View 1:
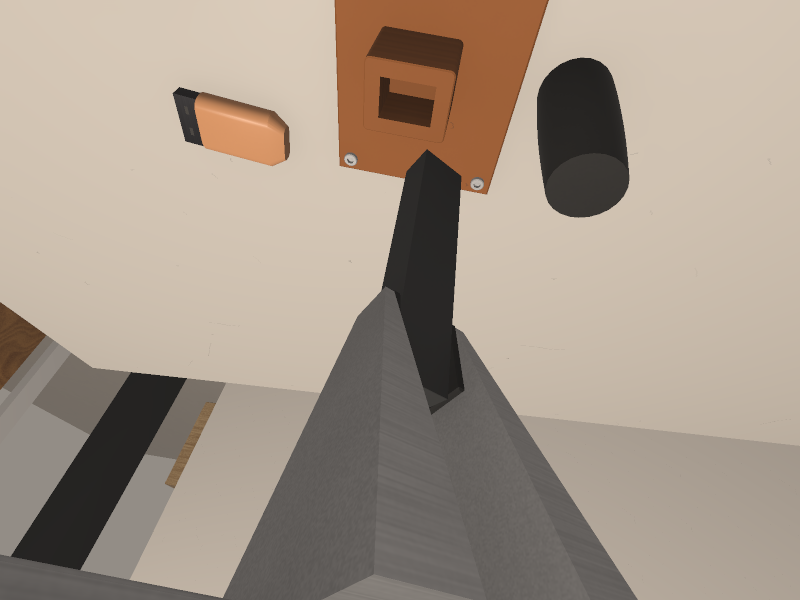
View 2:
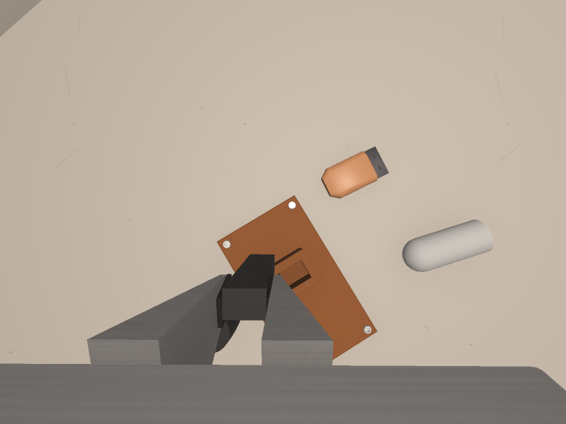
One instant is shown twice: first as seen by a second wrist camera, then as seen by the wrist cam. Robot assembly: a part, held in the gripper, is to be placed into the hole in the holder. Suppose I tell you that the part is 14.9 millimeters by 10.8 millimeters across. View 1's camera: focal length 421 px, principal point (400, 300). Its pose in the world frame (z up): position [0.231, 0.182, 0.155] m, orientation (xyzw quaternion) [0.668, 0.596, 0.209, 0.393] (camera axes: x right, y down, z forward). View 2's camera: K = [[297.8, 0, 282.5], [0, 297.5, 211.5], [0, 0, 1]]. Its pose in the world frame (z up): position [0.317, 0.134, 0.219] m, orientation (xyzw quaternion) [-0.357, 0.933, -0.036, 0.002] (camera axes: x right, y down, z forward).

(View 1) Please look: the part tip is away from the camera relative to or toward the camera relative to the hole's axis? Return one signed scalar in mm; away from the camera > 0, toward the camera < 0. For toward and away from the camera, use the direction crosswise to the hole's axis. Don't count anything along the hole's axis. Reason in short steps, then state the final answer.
Leading end at (433, 173), hole at (406, 103)
Gap along the axis ≈ 7.9 mm
Pushed straight in, it lands at (437, 160)
Its miss has a component of 44.9 px away from the camera
Scale that way ≈ 2.8 px/mm
Offset = 44.9 / 2.8 = 16.0 mm
So: +16.0

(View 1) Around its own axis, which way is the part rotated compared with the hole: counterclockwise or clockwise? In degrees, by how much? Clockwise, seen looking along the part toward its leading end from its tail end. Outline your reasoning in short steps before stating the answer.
Across its leading end, its midline runs from (416, 160) to (450, 186)
Matched to the hole, that would run from (411, 170) to (456, 177)
So it's rolled about 31° clockwise
So: 31° clockwise

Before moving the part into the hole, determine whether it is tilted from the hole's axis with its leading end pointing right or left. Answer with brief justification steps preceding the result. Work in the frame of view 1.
Leading end at (433, 173)
50 mm back along its center line: (418, 283)
If it were straight, that would be at (407, 286)
The difference has a component of 9.7 px right
At about 3.83 px/mm, that's 9.7 / 3.83 = 2.5 mm
Its tail end leans asin(2.5 / 50) = 3° that way, so its leading end points left
So: Left

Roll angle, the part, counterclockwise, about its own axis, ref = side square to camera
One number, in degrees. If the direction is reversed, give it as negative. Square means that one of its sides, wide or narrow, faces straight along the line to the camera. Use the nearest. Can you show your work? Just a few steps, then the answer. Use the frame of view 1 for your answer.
Across its leading end, its midline runs from (416, 160) to (450, 186)
Square to the camera, that would run from (411, 170) to (456, 176)
So it's rolled about 33° clockwise
So: -33

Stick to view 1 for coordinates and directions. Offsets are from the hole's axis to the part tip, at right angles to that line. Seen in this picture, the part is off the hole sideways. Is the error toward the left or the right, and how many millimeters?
Toward the right, 15.0 mm

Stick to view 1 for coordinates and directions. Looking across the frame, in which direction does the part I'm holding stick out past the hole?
To the right.

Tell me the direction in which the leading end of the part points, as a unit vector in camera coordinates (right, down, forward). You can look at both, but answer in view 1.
[0.13, -0.76, 0.64]

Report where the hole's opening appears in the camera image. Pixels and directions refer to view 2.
(294, 275)

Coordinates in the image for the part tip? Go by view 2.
(262, 263)

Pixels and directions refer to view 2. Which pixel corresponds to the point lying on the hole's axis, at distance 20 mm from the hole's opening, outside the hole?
(296, 280)

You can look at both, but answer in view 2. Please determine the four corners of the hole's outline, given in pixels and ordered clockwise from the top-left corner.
(277, 273), (300, 259), (311, 277), (288, 291)

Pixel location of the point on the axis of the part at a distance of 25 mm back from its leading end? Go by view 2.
(258, 271)

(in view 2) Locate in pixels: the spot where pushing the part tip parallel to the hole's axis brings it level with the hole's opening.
(262, 261)

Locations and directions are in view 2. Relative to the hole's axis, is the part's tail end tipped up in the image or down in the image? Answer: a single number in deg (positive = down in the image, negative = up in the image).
+4

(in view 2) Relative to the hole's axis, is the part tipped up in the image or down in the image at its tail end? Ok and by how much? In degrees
4° down
